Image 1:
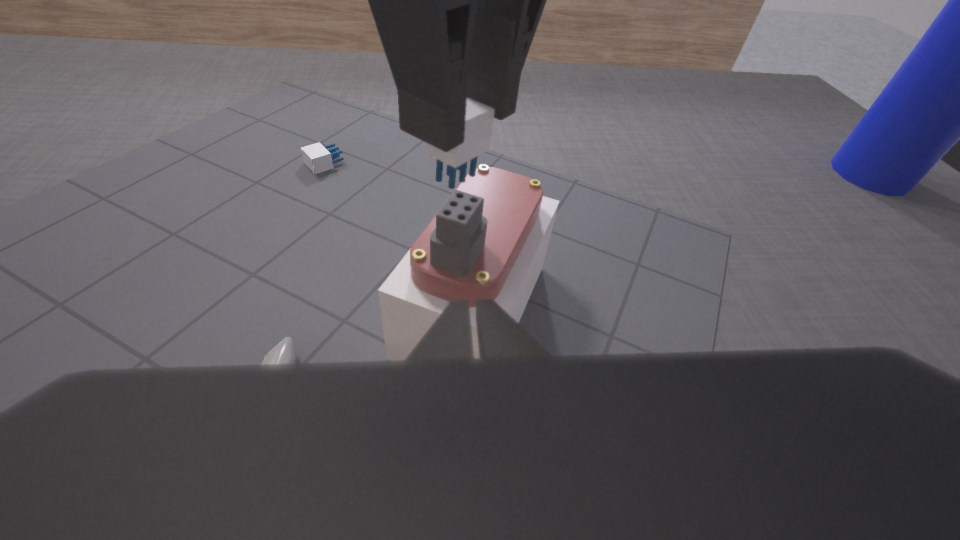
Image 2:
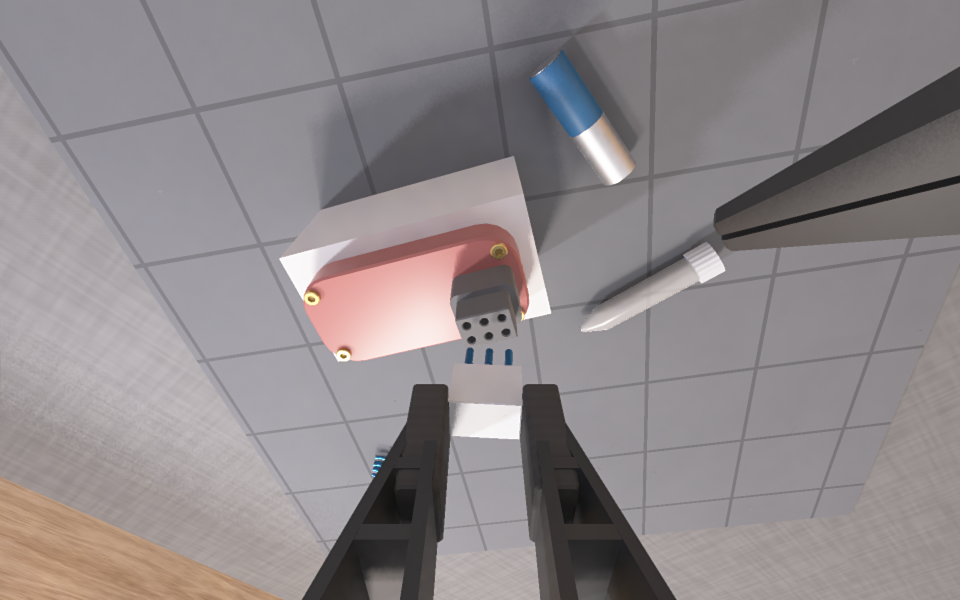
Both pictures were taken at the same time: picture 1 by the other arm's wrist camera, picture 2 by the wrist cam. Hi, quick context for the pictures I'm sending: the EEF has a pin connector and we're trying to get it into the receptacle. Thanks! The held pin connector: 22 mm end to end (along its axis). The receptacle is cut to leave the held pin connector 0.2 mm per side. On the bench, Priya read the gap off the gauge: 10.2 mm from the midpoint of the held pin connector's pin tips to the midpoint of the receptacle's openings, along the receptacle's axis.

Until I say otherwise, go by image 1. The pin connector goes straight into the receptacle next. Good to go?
Not yet. Tilt the pin connector's tail end 2.1° left and 3.1° closer to the camera, pivoting on its tip. Twist it 15.5° counterclockwise, as seen from its tail end. Shift the pin connector 2 mm right and 1 mm closer to the camera. Then push it straight in.
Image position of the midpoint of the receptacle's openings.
(460,206)
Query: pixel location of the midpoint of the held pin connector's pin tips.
(455,177)
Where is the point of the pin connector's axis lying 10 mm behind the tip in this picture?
(458,148)
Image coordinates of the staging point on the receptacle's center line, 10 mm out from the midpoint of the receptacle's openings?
(462,180)
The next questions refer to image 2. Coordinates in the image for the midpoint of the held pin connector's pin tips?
(489,358)
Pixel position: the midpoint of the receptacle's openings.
(486,329)
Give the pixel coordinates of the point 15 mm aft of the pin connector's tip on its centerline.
(486,399)
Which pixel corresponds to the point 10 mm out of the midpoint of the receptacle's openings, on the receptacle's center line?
(487,351)
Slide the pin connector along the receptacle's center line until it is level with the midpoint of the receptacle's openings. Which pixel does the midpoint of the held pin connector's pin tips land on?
(488,335)
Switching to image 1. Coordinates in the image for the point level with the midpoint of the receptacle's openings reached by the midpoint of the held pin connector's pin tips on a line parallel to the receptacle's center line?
(454,203)
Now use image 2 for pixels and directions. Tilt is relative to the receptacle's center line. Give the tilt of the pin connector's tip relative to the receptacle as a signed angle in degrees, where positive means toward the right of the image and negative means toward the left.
+3.8°
